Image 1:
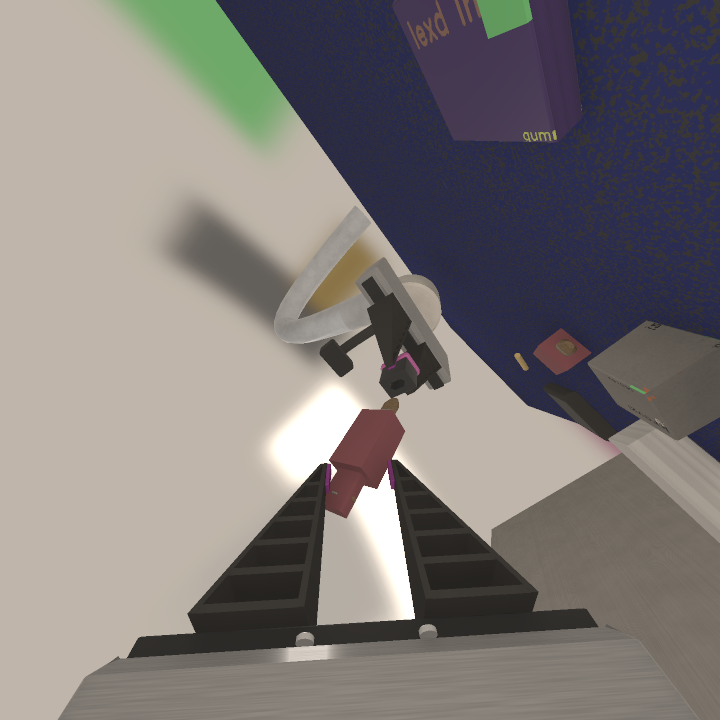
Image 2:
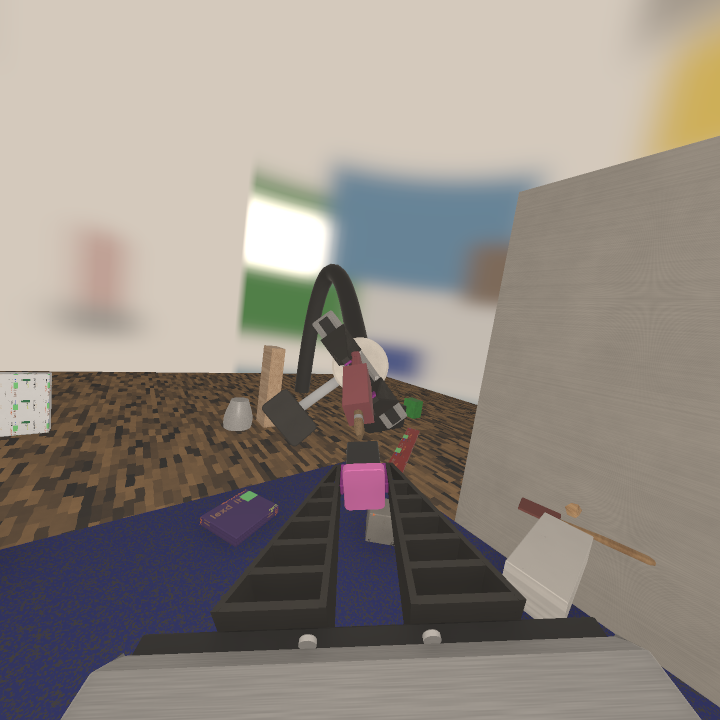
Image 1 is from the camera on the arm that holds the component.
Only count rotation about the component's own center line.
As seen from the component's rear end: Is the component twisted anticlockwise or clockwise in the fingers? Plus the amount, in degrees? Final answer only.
31.4° anticlockwise
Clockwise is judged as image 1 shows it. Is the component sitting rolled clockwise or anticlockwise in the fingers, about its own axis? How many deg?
31.4° anticlockwise
